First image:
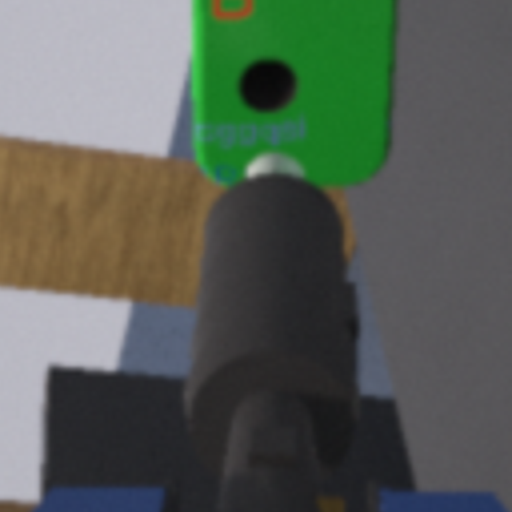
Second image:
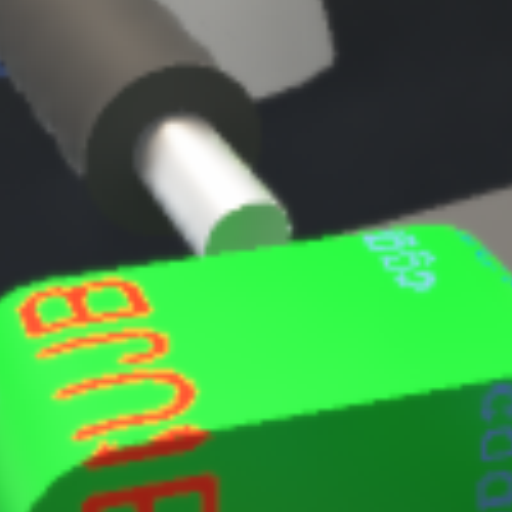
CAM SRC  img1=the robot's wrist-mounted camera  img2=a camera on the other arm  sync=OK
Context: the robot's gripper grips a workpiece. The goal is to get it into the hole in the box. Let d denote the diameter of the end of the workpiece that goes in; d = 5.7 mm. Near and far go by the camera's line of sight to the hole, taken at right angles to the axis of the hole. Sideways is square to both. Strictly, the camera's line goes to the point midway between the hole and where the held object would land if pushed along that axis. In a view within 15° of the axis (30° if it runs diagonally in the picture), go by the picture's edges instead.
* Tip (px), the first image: [274, 180]
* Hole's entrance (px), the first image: [268, 86]
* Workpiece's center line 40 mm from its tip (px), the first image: [272, 410]
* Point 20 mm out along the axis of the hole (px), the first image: [282, 176]
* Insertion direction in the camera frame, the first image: [-0.06, -0.44, 0.89]
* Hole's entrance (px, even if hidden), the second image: [272, 374]
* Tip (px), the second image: [248, 242]
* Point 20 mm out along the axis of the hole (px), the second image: [171, 216]
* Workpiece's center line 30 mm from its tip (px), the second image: [92, 49]
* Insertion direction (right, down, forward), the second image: [0.32, 0.35, -0.88]
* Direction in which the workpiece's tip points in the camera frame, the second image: [0.40, 0.40, -0.82]
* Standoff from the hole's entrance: 15 mm
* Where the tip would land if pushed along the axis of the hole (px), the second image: [332, 359]
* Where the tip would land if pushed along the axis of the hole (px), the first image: [265, 114]
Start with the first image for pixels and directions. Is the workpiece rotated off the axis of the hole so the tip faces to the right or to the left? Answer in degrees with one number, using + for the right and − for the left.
+3
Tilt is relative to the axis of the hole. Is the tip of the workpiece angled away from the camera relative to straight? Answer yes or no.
yes
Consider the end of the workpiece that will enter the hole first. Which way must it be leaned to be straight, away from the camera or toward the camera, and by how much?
Toward the camera, 6°
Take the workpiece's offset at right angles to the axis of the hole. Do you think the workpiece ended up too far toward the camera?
No
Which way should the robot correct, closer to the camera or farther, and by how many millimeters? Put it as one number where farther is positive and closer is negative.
-3 mm
